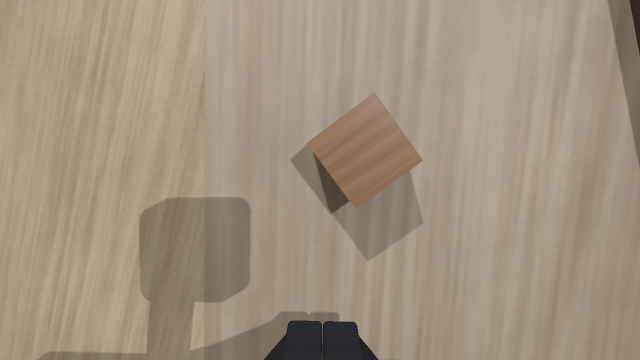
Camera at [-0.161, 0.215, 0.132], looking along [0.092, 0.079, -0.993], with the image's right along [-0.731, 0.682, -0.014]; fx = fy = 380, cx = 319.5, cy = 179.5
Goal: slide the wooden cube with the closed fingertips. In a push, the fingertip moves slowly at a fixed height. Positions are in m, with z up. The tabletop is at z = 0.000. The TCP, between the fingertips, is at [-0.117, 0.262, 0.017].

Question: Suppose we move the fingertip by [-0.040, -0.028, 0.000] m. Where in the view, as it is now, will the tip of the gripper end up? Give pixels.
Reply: [355, 187]

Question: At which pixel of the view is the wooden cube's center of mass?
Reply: [361, 150]

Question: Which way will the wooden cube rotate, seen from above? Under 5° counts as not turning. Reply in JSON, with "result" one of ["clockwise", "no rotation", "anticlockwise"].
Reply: {"result": "no rotation"}

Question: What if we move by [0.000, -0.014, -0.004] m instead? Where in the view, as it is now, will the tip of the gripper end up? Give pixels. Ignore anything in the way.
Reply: [294, 300]
